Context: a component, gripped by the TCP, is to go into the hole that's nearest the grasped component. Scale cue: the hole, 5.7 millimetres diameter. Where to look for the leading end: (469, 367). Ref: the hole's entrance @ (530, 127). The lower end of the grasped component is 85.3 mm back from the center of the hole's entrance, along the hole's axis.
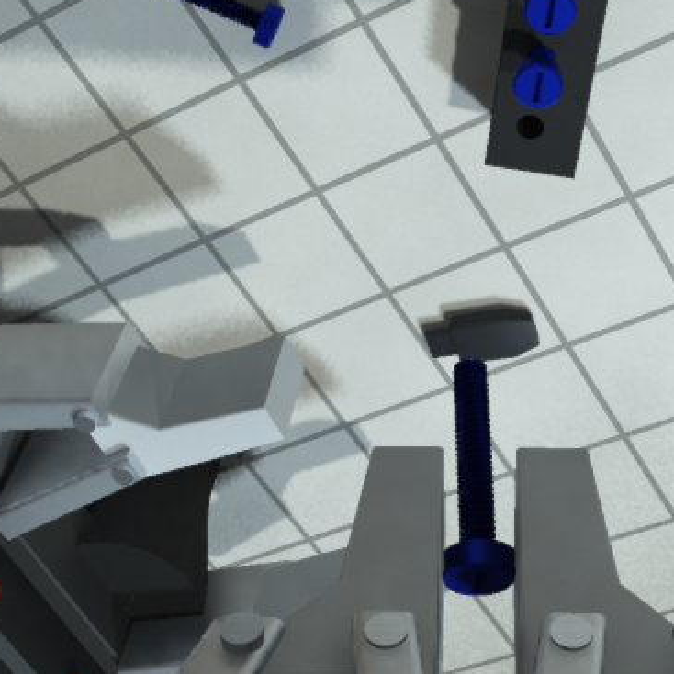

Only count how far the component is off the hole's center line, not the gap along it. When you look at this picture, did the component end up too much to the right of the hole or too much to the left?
left
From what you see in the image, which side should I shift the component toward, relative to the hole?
The right
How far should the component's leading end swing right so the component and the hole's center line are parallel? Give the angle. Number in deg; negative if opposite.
9
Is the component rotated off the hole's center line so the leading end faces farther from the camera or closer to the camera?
Closer
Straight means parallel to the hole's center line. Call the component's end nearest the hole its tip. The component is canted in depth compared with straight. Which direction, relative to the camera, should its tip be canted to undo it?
Away from the camera
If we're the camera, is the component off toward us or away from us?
toward us
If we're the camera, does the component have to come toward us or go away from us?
away from us
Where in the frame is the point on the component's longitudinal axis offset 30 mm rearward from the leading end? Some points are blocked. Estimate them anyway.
(479, 567)
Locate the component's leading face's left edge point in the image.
(453, 366)
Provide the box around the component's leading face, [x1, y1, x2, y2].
[453, 357, 486, 375]
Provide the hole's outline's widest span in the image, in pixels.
28 px
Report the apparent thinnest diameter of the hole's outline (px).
24 px
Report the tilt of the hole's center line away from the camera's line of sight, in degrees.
30°
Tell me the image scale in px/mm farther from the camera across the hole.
4.3
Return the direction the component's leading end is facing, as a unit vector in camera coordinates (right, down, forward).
[-0.04, -0.76, 0.65]
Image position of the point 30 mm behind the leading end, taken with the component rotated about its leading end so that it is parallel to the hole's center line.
(445, 524)
